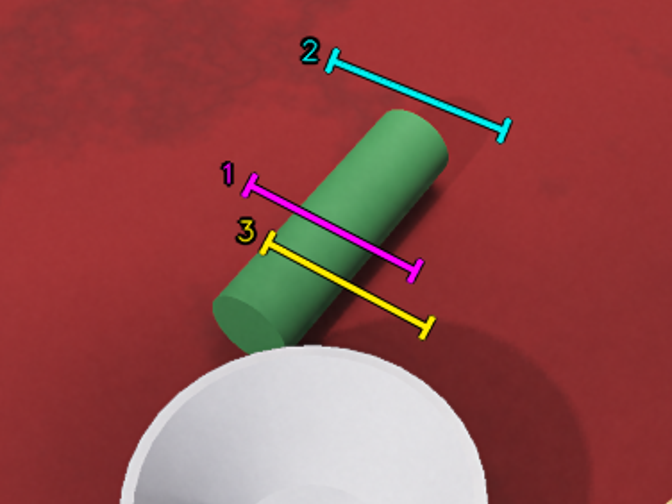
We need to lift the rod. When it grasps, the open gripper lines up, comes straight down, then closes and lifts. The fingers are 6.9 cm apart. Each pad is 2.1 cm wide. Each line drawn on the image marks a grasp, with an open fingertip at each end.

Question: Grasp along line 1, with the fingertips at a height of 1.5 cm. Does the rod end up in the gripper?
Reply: Yes.
